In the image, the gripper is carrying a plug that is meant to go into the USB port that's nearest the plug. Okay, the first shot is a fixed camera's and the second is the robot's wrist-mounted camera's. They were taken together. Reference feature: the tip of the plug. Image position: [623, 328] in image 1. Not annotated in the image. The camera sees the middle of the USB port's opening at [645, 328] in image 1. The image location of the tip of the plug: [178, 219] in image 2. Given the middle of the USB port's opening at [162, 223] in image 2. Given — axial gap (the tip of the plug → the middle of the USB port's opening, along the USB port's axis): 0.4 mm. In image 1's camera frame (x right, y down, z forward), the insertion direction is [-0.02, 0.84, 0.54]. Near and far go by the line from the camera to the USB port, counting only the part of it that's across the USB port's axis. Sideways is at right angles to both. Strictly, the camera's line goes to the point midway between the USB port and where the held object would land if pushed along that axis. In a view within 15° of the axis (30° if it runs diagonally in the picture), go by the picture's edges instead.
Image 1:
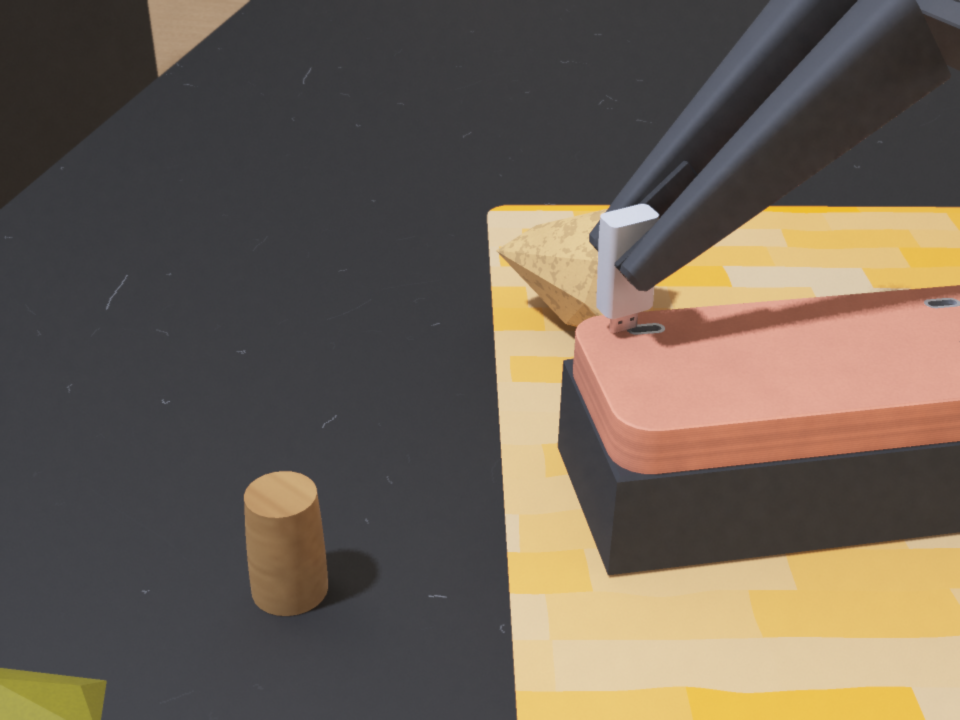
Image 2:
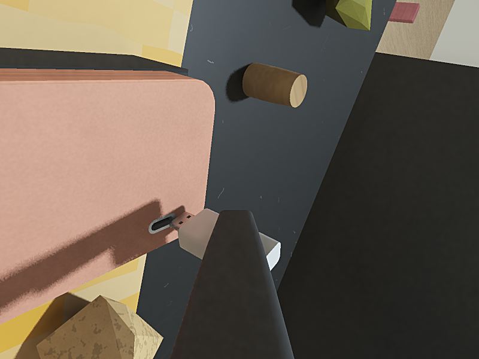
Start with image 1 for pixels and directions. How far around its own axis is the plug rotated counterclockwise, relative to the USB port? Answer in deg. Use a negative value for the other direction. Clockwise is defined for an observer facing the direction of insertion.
13
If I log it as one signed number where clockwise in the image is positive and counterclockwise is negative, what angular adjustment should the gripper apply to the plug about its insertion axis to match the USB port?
13°
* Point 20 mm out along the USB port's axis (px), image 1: [652, 264]
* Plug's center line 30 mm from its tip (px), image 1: [628, 233]
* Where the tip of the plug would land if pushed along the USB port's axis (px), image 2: [177, 218]
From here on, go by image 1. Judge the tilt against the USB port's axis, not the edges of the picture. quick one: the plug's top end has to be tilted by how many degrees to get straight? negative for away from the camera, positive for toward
-4°
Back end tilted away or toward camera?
toward
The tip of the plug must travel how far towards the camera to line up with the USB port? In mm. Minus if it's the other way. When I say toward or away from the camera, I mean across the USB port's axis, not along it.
-1.5
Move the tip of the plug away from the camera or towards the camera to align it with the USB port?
Away
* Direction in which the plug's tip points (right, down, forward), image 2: [-0.81, -0.30, 0.51]
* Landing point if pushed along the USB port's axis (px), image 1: [623, 329]
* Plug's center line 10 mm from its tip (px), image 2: [200, 230]
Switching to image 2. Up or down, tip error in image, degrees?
Down 4°
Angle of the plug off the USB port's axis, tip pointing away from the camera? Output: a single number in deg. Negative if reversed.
0
